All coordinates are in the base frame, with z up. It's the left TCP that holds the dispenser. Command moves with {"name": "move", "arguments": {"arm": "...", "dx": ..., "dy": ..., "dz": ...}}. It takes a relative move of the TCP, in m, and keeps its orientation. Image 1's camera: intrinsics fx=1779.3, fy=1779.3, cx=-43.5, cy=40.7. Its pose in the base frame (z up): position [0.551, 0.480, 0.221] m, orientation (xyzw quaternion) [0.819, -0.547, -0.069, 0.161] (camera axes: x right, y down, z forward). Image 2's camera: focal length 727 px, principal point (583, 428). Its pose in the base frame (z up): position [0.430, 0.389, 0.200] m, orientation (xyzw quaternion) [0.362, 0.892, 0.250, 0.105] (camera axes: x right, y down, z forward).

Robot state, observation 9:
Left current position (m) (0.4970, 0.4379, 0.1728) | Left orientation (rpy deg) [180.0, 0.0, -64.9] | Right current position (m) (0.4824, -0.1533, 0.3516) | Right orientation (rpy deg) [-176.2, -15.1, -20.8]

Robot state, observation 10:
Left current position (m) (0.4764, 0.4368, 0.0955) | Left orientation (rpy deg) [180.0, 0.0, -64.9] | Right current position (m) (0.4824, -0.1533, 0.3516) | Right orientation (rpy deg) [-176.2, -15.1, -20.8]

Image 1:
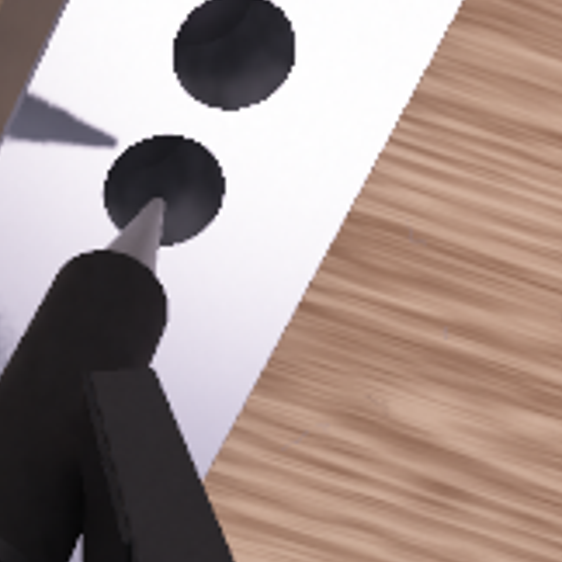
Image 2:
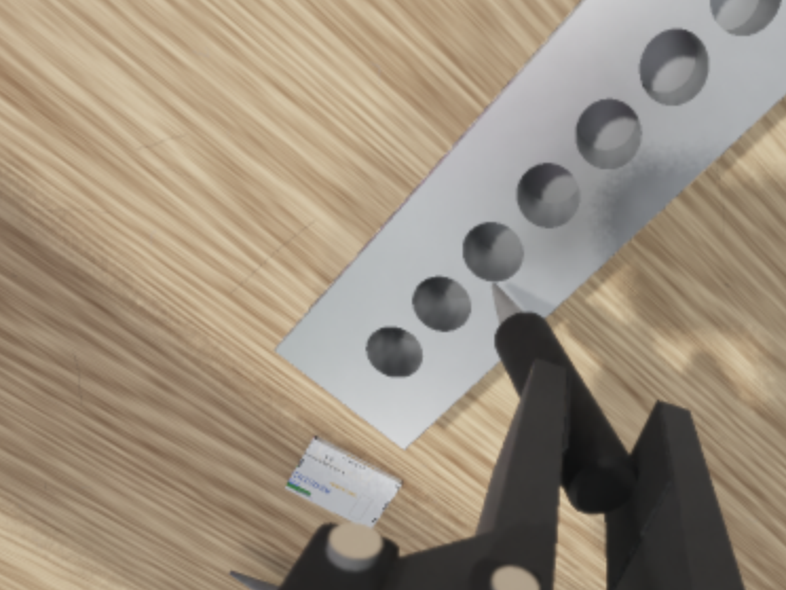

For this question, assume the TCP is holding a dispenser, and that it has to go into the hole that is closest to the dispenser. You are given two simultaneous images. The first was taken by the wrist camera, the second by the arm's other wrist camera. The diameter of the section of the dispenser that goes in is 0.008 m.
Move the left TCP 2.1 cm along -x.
{"name": "move", "arguments": {"arm": "left", "dx": -0.0210, "dy": 0.0000, "dz": 0.0000}}
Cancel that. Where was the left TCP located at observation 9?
(0.4970, 0.4379, 0.1728)
